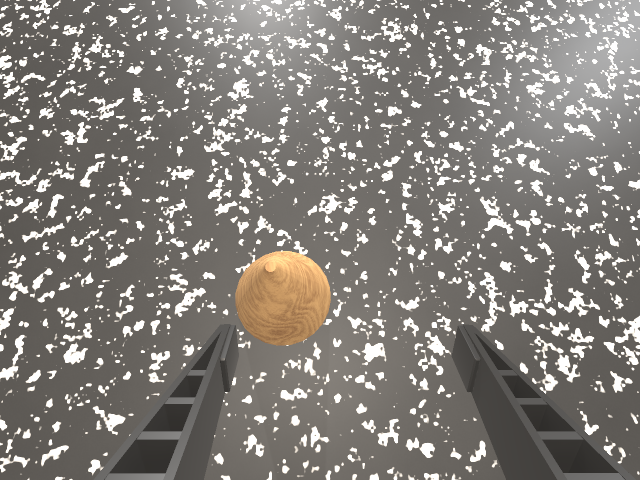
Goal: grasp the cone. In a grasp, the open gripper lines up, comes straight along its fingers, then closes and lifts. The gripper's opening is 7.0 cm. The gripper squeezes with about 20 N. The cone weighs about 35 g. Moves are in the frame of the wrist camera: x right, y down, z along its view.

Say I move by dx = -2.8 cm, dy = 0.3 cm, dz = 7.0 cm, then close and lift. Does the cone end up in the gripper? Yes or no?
No

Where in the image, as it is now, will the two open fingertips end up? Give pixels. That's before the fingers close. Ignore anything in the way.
[211, 310] and [351, 310]

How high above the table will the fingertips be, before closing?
3.0 cm
